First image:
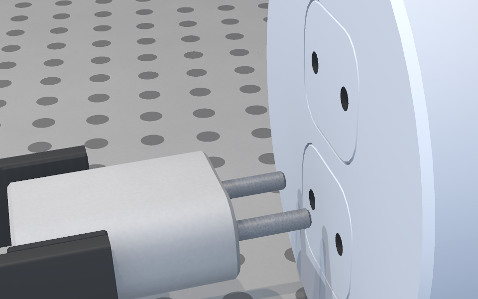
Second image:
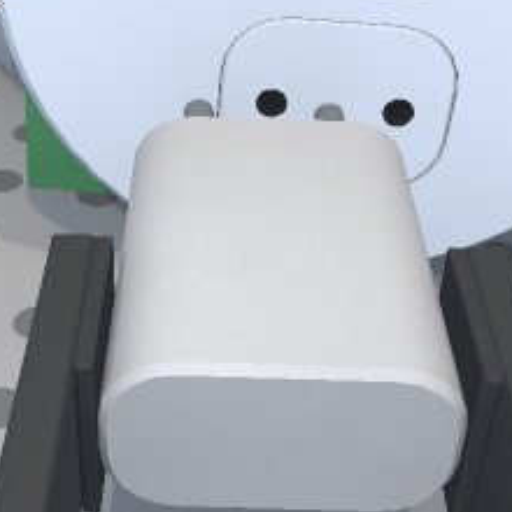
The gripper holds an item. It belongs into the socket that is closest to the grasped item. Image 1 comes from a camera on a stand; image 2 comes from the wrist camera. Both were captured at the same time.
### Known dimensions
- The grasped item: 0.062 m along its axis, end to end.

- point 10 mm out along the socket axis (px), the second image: (339,141)
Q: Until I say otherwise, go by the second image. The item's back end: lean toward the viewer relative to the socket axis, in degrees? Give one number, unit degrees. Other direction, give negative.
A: -2
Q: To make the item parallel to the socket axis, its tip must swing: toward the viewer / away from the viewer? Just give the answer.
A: away
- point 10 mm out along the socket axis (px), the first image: (280,227)
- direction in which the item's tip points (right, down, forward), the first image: [0.97, -0.16, 0.19]
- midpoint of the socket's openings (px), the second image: (334,108)
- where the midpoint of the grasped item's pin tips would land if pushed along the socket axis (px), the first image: (310,196)
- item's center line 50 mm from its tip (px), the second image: (276,356)
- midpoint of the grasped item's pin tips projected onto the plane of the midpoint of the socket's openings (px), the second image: (263,101)
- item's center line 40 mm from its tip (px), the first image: (119,230)
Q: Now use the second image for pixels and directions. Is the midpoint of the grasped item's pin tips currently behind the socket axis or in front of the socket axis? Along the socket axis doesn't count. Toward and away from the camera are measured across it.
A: in front
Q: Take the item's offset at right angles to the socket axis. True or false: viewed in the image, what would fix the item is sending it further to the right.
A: True
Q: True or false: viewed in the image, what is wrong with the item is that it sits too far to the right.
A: False
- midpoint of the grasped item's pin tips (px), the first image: (296,198)
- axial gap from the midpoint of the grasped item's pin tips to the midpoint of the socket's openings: 3 mm
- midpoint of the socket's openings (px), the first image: (325,221)
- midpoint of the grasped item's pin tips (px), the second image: (263,112)
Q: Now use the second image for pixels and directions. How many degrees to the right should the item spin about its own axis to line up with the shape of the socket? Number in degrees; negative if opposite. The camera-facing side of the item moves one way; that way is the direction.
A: +2
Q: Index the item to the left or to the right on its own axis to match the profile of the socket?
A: right
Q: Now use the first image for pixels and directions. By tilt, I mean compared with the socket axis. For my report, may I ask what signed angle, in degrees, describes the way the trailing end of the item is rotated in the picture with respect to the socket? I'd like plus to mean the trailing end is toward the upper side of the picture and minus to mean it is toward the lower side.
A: -3°
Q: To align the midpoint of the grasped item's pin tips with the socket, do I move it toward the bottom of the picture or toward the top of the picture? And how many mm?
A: down, 6 mm
